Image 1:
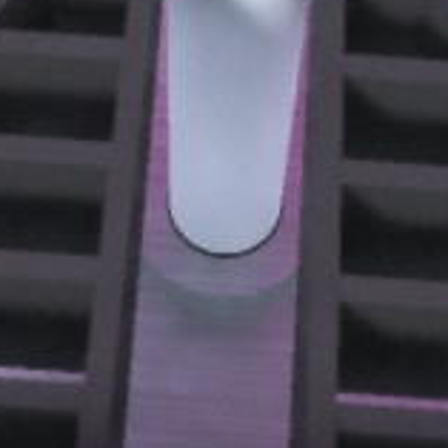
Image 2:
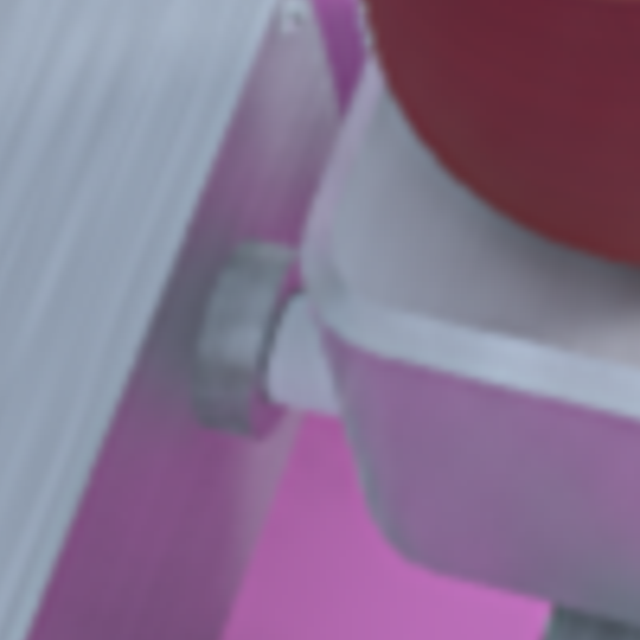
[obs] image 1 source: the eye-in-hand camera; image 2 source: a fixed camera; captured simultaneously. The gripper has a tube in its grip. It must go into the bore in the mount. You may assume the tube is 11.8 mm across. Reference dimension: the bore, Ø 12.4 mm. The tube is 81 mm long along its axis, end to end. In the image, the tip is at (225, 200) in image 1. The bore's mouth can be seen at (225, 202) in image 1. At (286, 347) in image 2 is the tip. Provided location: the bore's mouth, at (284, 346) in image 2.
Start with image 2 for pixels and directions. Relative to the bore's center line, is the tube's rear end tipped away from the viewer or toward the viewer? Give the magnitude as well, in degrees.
0°
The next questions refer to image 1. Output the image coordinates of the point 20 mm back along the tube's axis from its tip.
(230, 119)
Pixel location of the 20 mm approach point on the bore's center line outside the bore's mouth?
(230, 122)
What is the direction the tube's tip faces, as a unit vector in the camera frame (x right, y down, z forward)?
[-0.02, 0.52, 0.85]
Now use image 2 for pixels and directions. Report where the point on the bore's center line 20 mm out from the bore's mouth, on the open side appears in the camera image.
(458, 388)
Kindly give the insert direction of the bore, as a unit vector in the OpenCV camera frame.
[-0.97, -0.19, 0.18]
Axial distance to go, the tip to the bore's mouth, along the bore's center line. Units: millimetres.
0.2 mm
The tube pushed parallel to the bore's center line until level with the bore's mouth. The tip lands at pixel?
(284, 346)
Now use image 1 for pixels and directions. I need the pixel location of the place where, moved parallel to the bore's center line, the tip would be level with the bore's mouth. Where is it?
(225, 200)
